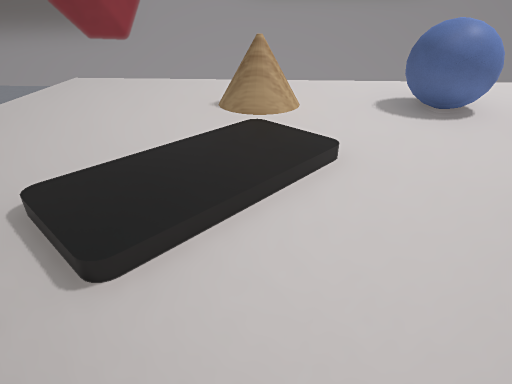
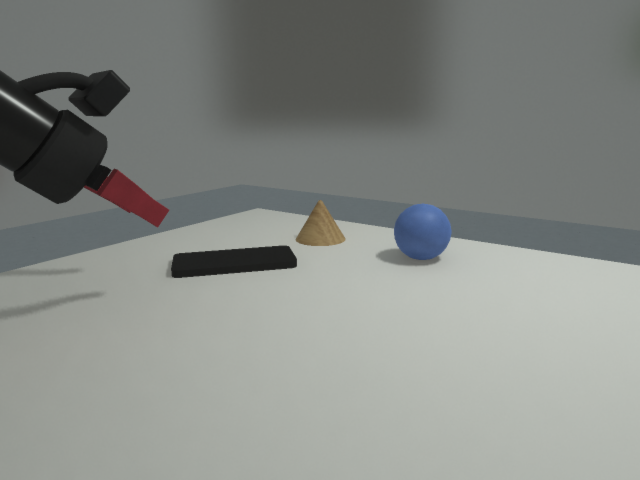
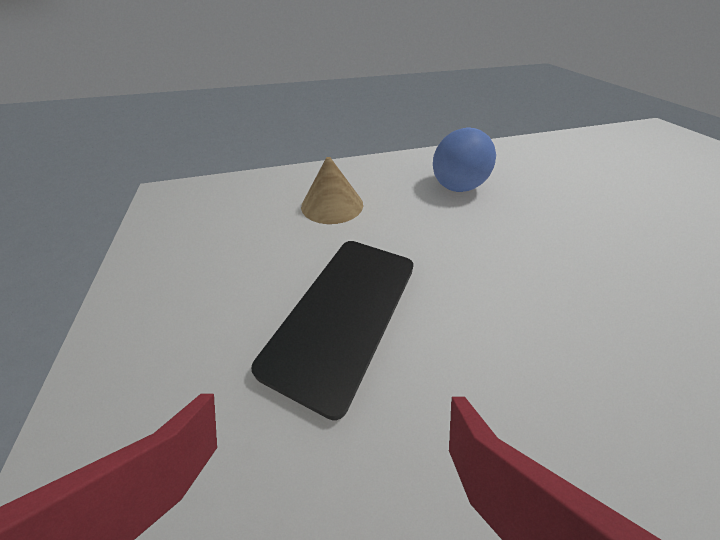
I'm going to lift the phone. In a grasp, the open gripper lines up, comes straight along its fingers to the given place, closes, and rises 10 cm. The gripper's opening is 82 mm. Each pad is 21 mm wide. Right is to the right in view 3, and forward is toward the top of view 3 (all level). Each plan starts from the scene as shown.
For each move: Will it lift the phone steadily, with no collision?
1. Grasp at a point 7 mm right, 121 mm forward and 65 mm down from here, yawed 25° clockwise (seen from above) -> Yes
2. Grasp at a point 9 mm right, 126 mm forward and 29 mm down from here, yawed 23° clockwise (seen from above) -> No
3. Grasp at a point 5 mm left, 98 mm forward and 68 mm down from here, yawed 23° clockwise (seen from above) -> Yes
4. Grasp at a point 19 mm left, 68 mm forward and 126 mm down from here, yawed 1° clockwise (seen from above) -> No
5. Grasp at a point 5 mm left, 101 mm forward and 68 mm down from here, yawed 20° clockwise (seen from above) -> Yes
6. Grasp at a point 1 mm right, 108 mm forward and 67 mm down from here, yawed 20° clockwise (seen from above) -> Yes
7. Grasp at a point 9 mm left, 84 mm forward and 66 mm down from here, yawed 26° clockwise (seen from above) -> Yes
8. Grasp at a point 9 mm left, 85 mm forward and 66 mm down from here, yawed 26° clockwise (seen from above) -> Yes
